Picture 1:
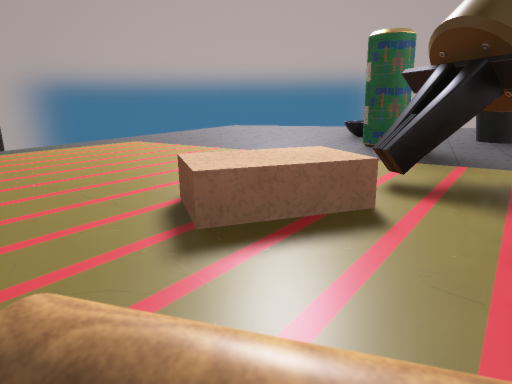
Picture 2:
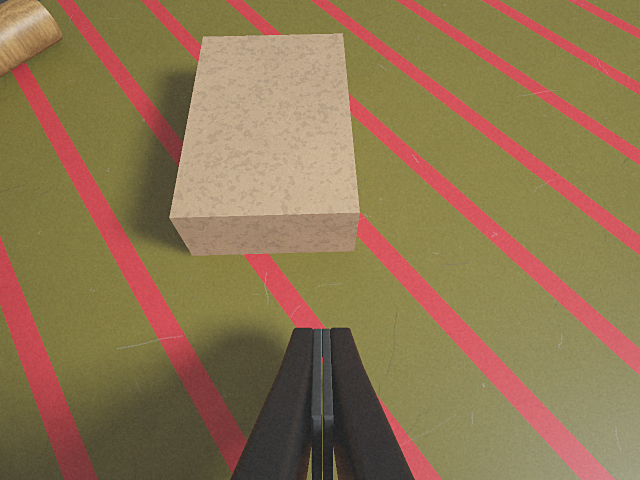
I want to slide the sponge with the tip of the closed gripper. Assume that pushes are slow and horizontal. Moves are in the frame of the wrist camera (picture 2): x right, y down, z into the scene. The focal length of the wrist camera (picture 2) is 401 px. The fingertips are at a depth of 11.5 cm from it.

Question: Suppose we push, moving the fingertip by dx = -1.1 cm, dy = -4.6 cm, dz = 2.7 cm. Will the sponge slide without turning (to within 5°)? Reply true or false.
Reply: true

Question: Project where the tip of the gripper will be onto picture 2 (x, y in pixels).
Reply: (289, 207)

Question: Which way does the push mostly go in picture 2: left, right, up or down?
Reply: up

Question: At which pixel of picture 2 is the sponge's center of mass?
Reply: (273, 136)

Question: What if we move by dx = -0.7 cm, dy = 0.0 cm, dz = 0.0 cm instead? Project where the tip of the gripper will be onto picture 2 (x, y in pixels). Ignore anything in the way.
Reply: (297, 362)

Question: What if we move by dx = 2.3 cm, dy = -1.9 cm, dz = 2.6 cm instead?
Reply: (386, 285)
